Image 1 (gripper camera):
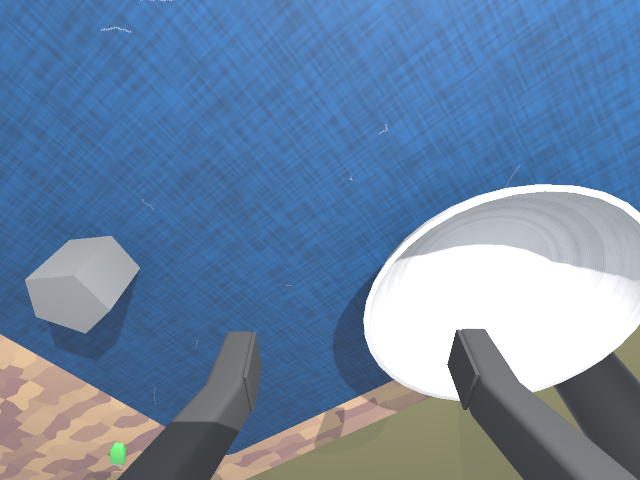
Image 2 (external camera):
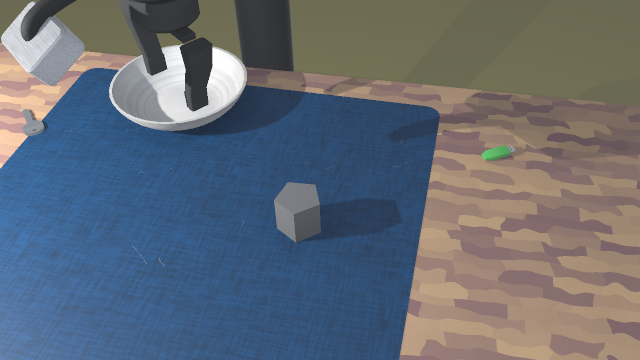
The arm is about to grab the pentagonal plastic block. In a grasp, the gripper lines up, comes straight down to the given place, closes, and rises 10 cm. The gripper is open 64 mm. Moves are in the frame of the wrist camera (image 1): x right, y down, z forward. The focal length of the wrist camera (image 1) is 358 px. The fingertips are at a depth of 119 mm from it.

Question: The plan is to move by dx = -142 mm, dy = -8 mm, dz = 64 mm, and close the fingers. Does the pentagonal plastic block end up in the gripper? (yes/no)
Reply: yes

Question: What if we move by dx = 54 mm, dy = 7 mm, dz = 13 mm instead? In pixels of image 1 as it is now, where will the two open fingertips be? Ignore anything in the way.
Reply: [409, 358] and [583, 356]

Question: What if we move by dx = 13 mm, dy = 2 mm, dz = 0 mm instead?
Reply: [298, 355] and [490, 353]
